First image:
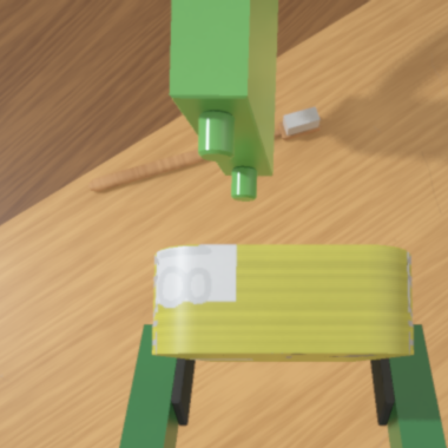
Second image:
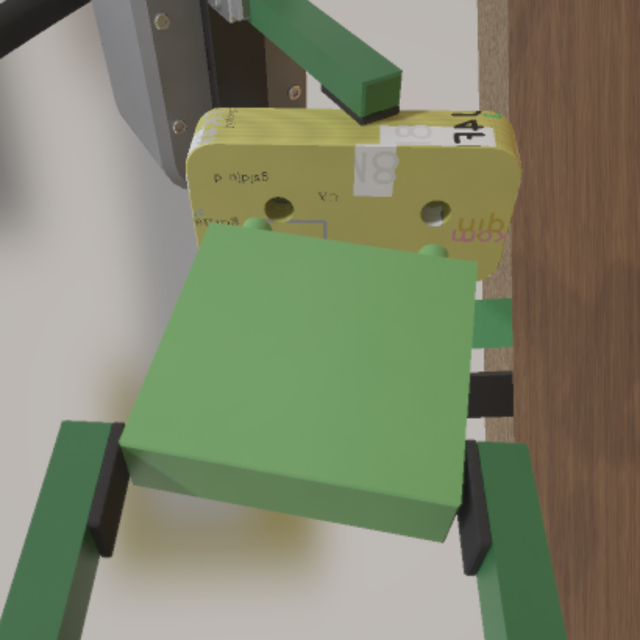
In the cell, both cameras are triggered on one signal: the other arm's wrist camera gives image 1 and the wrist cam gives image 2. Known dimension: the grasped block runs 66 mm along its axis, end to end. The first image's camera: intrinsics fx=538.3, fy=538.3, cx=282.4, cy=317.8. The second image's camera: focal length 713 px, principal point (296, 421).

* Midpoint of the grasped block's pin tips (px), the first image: (232, 182)
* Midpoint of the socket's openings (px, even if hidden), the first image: (273, 288)
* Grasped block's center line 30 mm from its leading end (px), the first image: (235, 47)
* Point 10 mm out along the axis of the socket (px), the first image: (273, 244)
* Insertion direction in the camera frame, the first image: [0.00, 1.00, -0.10]
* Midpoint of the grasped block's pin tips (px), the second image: (345, 241)
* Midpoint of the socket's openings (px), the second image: (356, 211)
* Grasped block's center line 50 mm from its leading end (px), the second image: (302, 419)
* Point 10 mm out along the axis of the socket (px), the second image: (356, 236)
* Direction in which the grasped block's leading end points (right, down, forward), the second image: [0.19, -0.79, 0.58]
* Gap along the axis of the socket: 24 mm
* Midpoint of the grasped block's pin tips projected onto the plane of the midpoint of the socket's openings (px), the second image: (348, 179)
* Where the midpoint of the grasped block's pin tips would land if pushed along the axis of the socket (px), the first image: (231, 286)
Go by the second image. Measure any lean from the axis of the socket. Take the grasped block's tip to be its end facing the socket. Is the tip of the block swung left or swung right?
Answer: It's swung right.
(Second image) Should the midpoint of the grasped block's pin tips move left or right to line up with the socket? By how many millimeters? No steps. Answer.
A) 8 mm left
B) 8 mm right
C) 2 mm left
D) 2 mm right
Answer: D
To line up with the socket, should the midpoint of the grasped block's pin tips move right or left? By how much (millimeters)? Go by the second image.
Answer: Right, 2 mm
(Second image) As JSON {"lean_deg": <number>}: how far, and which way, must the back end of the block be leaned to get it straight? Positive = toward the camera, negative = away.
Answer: {"lean_deg": 2}
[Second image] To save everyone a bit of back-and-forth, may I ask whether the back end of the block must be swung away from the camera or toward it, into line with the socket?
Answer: Toward
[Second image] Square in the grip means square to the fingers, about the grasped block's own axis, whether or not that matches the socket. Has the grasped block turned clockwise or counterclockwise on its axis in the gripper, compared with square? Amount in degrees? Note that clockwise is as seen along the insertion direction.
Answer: 0°
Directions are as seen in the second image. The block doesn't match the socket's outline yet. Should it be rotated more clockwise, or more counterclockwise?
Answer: It should be rotated more counterclockwise.
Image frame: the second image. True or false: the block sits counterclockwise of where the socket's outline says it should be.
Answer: False.
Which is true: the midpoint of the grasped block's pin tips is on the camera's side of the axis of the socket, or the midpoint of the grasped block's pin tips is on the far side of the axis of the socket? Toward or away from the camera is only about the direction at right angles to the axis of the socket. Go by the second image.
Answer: Camera's side
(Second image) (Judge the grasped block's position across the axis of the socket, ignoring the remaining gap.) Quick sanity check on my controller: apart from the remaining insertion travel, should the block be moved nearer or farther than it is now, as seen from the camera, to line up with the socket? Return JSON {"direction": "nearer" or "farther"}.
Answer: {"direction": "farther"}
